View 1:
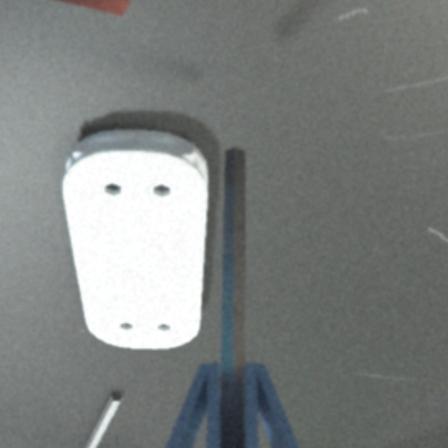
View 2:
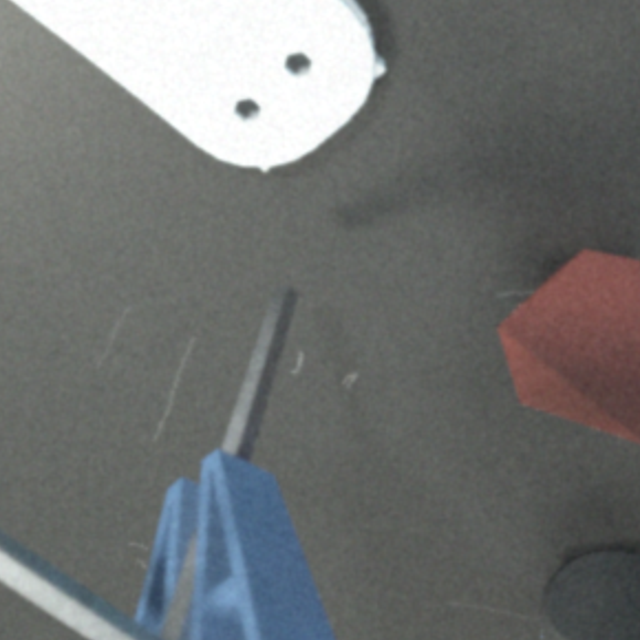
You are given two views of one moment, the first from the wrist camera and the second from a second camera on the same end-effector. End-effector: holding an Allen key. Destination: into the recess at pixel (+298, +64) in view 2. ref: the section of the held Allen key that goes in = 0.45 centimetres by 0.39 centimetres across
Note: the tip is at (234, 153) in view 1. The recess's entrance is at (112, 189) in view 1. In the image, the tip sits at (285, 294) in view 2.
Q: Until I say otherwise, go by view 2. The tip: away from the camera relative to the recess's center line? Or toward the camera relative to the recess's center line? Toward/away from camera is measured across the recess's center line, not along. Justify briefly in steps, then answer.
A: View 2: tip at (285, 294), recess at (298, 64)
View 1: tip at (234, 153), recess at (112, 189)
Let g be the gap along the axis, d the offset away from view 2's camera, and s the offset to the right in view 2
s ≈ 2.1 mm
In view 2 it looks 36.8 mm out along the axis: 0.39 g + 0.92 d - 0.02 s = 36.8
In view 1 it looks -10.3 mm out along the axis: 0.73 g - 0.5 d - 0.46 s = -10.3
Solving: g = 11.3 mm, d = 35.2 mm
Answer: Away
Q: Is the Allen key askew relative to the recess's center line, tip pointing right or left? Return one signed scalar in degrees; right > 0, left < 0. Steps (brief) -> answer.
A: Tip at (285, 294)
50 mm back along its center line: (219, 509)
If it were straight, that would be at (258, 539)
The difference has a component of 42.3 px left
At about 8.18 px/mm, that's 42.3 / 8.18 = 5.2 mm
Its rear end leans asin(5.2 / 50) = 6° that way, so its tip points right
Answer: +6
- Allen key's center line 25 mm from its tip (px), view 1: (233, 264)
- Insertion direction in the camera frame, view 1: [0.00, -0.88, 0.47]
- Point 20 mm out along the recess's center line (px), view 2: (290, 122)
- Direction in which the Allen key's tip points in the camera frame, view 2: [0.21, -0.67, 0.71]
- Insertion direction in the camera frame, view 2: [0.12, -0.75, 0.66]
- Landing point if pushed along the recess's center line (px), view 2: (290, 254)
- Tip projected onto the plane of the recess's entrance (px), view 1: (234, 115)
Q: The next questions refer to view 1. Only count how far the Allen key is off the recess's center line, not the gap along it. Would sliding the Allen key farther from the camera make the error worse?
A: No
